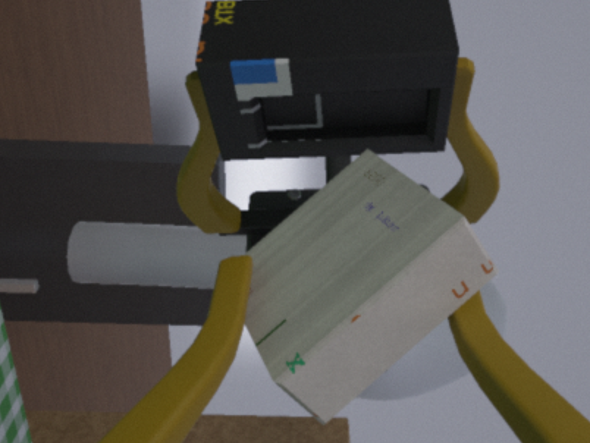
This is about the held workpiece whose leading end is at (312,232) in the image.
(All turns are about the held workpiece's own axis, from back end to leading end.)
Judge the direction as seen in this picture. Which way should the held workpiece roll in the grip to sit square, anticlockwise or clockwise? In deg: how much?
clockwise, 33°
